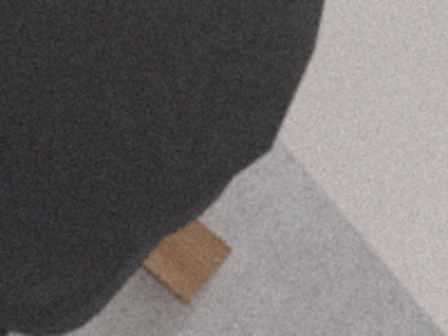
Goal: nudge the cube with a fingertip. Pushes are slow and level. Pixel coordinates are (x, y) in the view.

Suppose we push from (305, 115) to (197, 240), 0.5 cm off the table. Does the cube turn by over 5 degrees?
No
